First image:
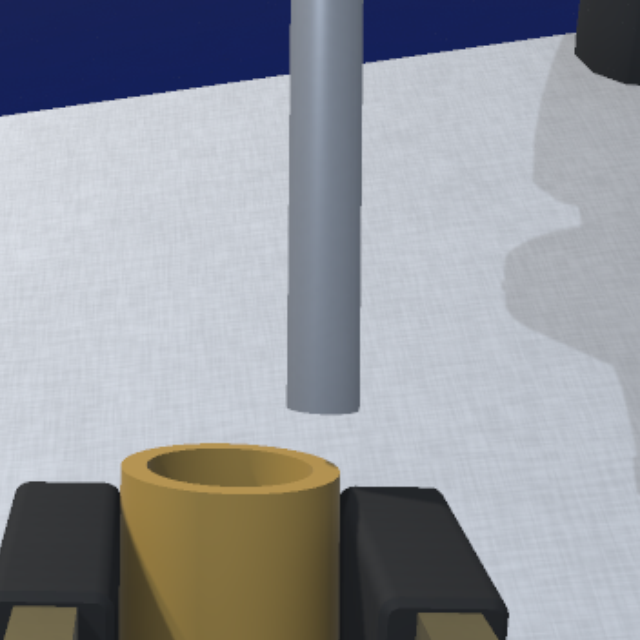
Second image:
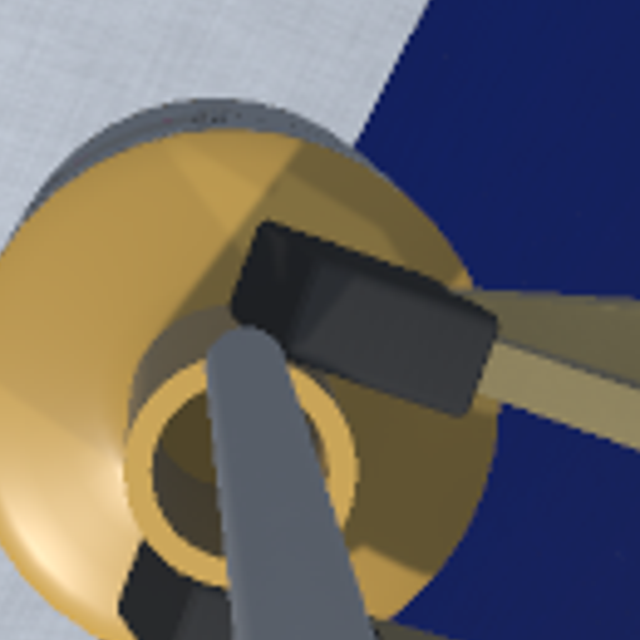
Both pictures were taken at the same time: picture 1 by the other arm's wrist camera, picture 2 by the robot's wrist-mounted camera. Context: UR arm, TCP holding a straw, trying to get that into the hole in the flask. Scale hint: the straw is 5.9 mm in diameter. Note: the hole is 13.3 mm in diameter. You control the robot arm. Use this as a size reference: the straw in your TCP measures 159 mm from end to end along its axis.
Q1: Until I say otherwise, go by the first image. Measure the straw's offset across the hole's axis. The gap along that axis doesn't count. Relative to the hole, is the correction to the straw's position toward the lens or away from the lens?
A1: Toward the lens
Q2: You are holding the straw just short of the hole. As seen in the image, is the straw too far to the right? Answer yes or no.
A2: Yes
